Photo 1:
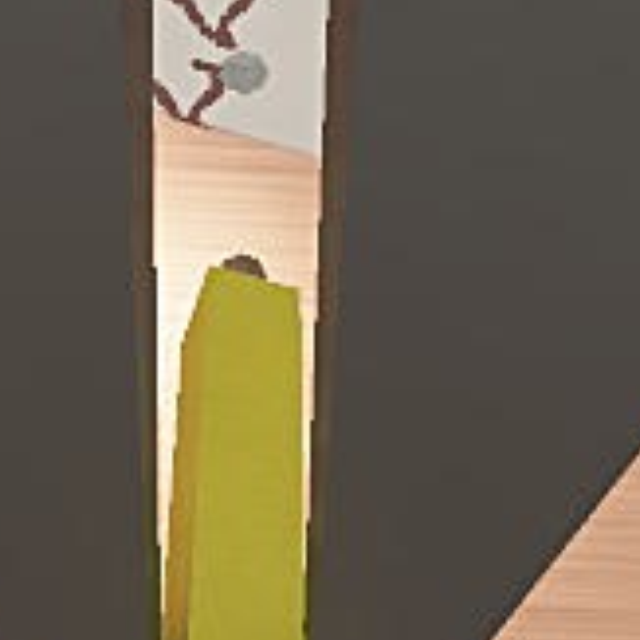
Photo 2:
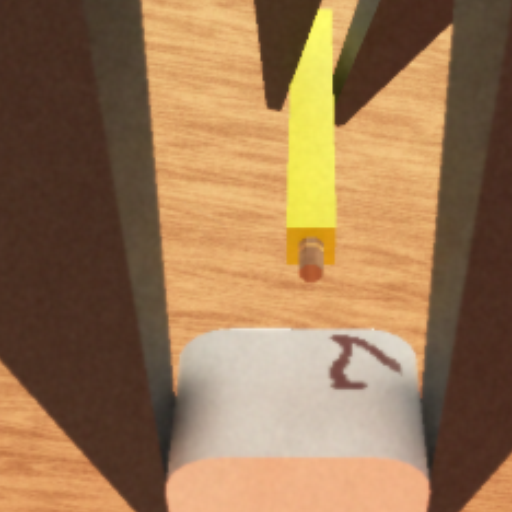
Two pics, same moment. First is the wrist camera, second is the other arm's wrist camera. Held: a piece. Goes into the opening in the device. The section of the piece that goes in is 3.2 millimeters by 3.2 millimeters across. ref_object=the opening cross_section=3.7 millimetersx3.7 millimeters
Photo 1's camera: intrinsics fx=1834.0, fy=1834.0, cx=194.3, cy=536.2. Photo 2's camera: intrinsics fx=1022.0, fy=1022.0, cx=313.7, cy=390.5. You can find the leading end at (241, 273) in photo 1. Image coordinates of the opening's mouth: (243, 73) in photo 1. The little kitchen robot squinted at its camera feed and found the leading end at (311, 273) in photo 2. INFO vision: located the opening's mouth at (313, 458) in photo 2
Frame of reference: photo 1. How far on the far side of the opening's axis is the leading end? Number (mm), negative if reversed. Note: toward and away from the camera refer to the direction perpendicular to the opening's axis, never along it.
0.0
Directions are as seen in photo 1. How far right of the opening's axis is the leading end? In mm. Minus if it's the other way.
0.0
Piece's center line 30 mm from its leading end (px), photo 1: (233, 558)
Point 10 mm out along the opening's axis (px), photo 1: (243, 133)
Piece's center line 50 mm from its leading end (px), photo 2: (311, 59)
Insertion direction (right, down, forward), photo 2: [0.01, 0.77, -0.64]
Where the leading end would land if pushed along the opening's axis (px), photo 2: (313, 458)
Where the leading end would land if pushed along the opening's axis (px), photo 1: (244, 74)
